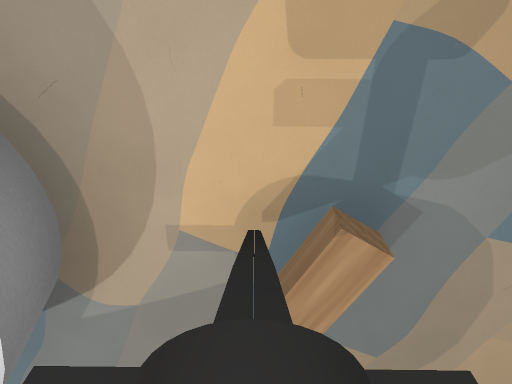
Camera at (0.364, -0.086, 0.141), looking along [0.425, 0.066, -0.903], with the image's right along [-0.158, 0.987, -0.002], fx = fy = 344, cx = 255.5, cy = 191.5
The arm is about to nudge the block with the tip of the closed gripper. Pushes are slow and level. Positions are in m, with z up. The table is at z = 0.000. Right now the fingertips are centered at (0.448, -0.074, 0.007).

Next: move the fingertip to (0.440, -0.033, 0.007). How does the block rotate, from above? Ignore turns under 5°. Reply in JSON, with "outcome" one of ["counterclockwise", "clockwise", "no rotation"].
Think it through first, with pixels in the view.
The push goes from (254, 233) to (344, 231).
In the view, it goes mostly right.
The center of mass is at (325, 273). Projected to the push's height, it's at (324, 269).
The push's line passes above the center of mass.
Pushing right, above the center of mass, turns it clockwise.
Answer: {"outcome": "clockwise"}
